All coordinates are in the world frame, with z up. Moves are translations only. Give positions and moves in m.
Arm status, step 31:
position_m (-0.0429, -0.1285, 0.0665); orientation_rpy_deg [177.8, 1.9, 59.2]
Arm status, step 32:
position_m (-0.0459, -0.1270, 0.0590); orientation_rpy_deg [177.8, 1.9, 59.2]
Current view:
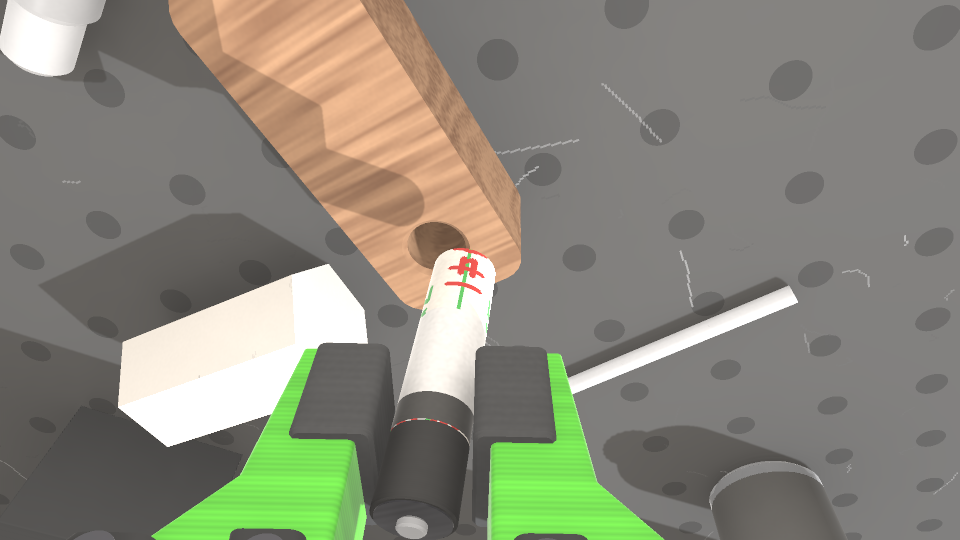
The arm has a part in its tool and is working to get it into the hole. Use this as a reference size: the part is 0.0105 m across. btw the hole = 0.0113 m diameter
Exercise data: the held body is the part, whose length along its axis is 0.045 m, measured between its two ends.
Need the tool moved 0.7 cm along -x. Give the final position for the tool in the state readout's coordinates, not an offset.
(-0.0529, -0.1270, 0.0590)

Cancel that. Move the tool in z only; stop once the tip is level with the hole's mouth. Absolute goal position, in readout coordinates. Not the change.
(-0.0459, -0.1270, 0.0470)

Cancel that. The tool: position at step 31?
(-0.0429, -0.1285, 0.0665)
